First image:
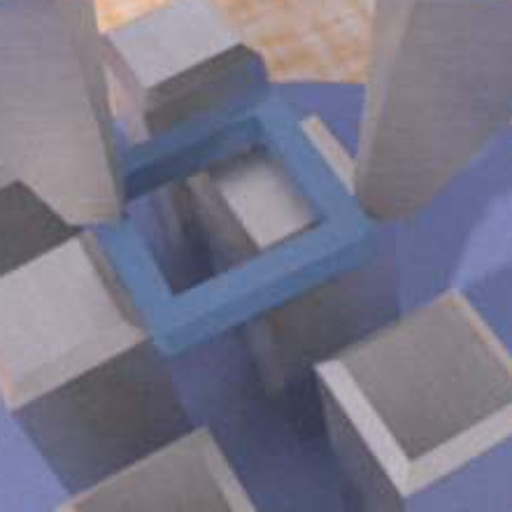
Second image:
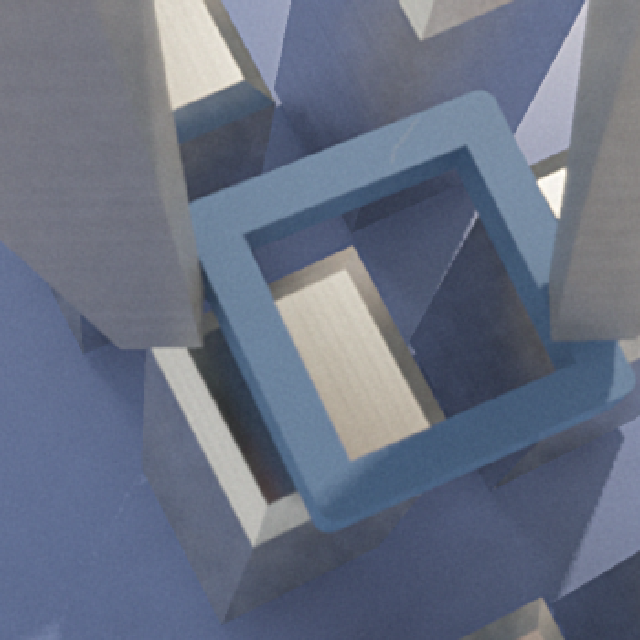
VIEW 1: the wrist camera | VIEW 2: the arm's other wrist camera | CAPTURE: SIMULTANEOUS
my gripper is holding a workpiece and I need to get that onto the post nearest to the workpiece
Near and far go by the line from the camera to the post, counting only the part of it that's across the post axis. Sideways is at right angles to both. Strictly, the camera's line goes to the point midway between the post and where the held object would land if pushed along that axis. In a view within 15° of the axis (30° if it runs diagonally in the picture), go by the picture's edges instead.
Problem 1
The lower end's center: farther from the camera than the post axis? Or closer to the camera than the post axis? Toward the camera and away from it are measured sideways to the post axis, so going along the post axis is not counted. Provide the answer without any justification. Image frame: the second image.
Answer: farther
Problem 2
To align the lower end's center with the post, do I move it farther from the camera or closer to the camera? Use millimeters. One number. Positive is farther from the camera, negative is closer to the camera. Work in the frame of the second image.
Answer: -7.8
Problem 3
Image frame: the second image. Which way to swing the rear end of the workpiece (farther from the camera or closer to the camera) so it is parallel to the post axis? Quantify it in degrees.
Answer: 0 deg
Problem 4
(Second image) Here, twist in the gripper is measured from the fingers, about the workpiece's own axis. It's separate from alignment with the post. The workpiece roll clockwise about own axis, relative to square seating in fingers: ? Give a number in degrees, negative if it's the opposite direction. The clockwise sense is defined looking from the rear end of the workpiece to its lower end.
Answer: -25
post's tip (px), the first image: (284,181)
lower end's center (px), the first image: (223,224)
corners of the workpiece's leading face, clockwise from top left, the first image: (81,199), (273,108), (380,254), (165,360)
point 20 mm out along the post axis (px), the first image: (258,57)
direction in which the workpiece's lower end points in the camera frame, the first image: [0.18, 0.52, 0.84]
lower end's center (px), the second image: (400,318)
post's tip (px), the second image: (307,385)
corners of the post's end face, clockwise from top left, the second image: (183,343), (345,269), (429,427), (267,505)
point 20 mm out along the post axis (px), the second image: (341,296)
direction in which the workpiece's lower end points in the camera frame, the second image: [-0.12, 0.20, 0.97]
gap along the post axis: 0.1 mm
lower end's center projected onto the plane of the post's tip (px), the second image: (400,318)
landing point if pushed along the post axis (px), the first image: (223,225)
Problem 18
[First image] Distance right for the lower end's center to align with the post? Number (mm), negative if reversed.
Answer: +7.9
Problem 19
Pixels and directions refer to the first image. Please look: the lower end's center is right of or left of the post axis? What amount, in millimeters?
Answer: left, 7.9 mm
